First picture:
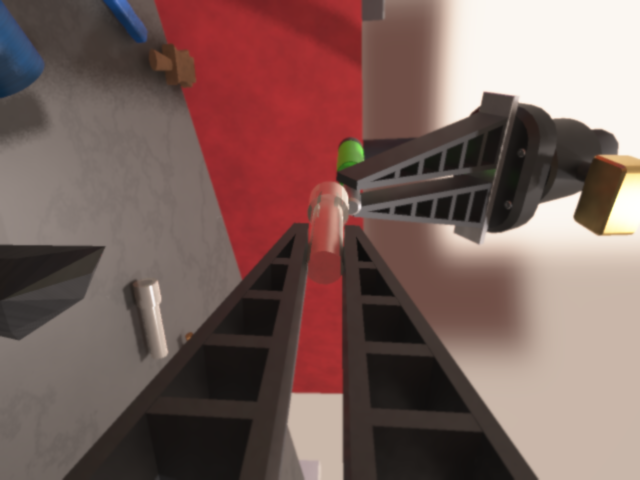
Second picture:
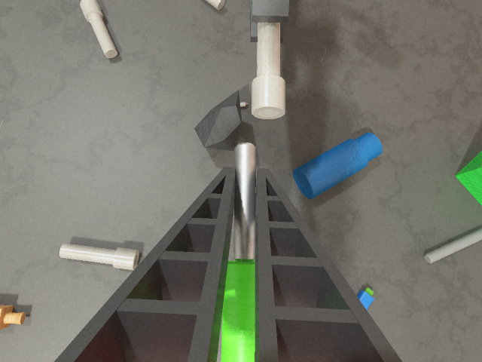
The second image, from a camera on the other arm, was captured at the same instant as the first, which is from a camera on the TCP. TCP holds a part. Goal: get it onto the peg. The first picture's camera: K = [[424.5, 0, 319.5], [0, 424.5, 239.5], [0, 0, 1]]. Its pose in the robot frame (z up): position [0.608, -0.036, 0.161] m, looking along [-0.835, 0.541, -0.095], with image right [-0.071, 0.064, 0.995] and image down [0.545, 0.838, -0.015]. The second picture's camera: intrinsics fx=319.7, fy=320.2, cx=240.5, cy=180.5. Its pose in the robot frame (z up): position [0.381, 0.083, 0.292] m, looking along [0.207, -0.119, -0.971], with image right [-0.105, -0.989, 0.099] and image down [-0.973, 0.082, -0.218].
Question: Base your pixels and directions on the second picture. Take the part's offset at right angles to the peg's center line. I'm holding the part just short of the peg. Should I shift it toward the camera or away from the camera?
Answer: I should shift it toward the camera.
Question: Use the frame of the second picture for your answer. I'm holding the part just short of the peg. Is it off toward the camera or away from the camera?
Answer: It's off away from the camera.
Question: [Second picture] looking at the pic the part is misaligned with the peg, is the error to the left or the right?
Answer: to the right
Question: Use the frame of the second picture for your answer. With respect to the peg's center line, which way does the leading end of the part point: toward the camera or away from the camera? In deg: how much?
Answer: away, 1°
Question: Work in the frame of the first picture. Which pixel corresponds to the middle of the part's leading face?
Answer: (328, 199)
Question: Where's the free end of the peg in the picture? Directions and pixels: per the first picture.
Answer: (351, 207)
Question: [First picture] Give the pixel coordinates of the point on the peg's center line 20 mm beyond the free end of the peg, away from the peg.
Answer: (351, 224)
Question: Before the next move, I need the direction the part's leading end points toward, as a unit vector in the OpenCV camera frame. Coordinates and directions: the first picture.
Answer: [0.04, -0.44, 0.90]
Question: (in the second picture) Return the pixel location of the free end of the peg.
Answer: (245, 144)
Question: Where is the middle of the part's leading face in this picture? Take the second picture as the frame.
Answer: (268, 113)
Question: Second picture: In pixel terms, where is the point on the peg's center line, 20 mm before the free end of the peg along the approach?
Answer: (246, 103)
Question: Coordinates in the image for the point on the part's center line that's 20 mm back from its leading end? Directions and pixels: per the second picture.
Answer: (268, 75)
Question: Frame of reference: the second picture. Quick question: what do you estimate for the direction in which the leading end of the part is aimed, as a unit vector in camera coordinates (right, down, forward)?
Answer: [-0.02, 0.98, -0.18]
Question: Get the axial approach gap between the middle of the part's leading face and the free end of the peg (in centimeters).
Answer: 1.99 cm
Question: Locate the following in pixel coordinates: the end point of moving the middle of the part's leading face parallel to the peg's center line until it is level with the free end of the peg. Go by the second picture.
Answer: (268, 152)
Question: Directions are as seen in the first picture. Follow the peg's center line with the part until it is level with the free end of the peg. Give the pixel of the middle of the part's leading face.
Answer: (330, 184)
